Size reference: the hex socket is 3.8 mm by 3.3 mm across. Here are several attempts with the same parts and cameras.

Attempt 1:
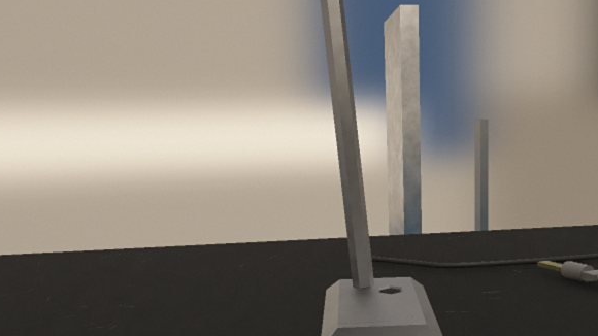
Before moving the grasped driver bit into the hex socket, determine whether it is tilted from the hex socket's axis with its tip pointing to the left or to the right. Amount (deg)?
5 degrees right
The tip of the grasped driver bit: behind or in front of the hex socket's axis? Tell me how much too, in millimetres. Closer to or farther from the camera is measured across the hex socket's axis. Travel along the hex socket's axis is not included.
1 mm behind
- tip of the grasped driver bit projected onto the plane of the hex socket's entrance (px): (363, 288)
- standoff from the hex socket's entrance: 0 mm

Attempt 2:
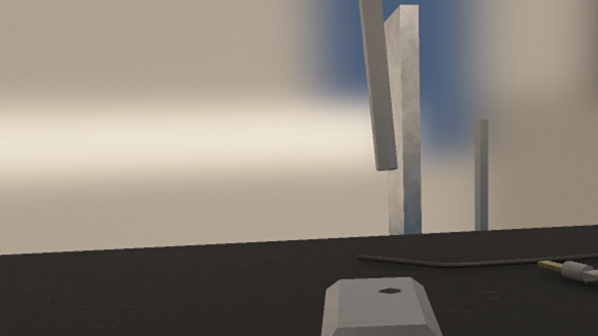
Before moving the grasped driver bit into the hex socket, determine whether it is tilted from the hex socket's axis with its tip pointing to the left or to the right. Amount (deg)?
4 degrees right
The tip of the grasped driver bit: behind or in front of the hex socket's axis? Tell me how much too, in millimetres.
2 mm behind
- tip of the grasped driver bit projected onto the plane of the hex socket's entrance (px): (389, 285)
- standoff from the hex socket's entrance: 19 mm

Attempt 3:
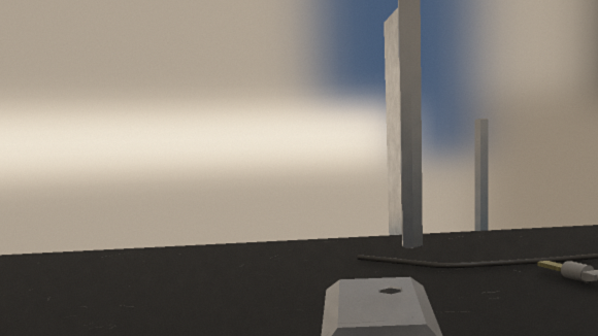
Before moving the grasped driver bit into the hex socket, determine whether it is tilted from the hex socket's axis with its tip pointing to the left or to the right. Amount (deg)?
0 degrees
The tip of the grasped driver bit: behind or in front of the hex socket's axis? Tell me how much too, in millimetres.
1 mm in front
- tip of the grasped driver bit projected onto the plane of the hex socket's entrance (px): (412, 291)
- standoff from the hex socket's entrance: 7 mm

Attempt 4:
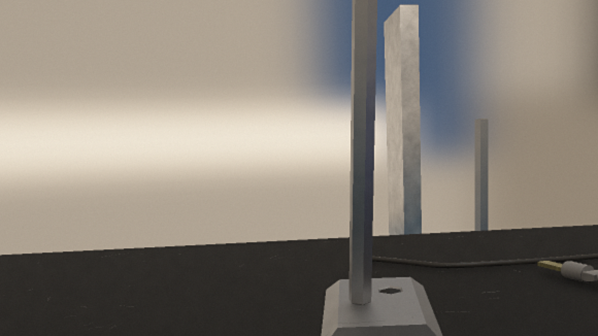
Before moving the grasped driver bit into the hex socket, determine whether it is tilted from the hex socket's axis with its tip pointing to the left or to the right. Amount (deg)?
3 degrees left
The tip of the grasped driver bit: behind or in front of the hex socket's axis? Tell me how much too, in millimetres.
6 mm in front
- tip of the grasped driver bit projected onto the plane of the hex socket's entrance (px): (360, 303)
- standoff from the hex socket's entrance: 0 mm

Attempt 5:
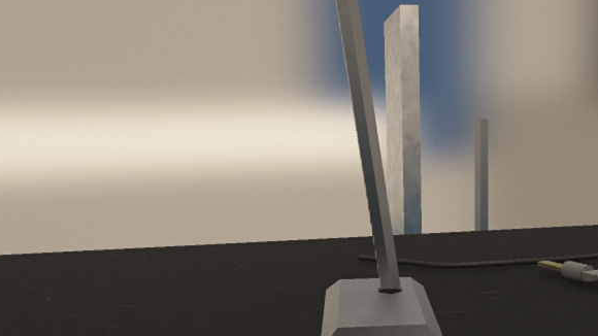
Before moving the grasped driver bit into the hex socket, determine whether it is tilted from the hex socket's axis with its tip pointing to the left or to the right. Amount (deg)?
7 degrees right
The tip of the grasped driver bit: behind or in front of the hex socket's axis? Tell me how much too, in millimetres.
0 mm
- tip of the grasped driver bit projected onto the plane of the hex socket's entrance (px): (390, 289)
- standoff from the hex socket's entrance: 0 mm
